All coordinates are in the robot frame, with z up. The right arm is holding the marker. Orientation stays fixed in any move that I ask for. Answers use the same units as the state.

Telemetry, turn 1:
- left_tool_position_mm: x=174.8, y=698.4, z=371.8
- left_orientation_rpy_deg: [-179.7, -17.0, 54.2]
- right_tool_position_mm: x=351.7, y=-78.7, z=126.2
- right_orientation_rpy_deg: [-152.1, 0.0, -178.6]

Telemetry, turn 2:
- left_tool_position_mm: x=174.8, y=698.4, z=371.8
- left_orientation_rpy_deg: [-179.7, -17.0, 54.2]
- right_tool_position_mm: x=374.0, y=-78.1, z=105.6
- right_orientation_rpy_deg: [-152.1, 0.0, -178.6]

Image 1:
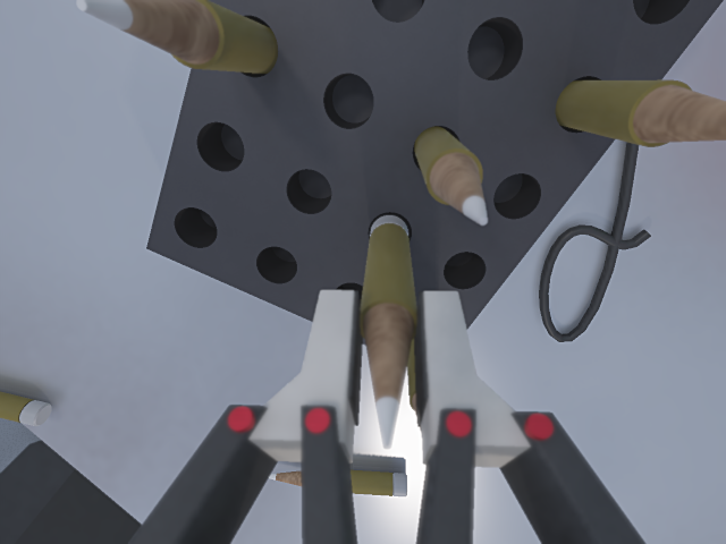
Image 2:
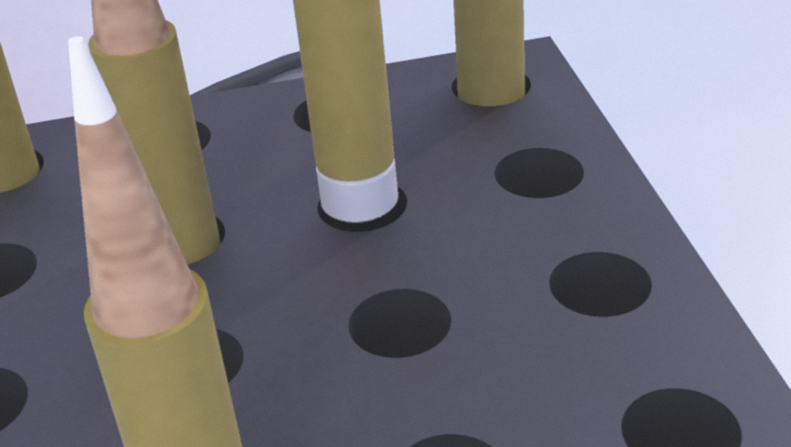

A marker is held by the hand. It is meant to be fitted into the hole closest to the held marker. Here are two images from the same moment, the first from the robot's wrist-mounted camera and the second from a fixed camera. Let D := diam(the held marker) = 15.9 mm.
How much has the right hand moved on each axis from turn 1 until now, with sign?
x=22.3, y=0.6, z=-20.6
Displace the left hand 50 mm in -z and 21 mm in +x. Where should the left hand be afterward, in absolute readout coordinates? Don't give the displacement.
x=195.8, y=698.4, z=321.8
